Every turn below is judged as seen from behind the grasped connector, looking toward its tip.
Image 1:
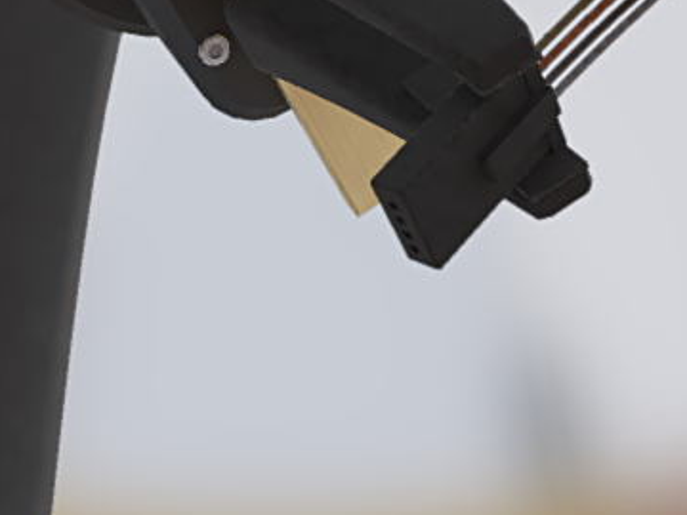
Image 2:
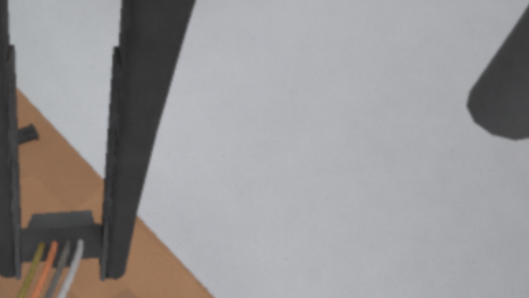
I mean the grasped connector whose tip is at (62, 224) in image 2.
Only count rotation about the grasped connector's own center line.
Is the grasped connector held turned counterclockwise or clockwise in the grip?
Counterclockwise

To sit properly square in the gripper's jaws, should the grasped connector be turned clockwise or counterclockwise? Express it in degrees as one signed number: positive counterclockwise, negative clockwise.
-4.5

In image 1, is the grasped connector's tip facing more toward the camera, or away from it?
Toward
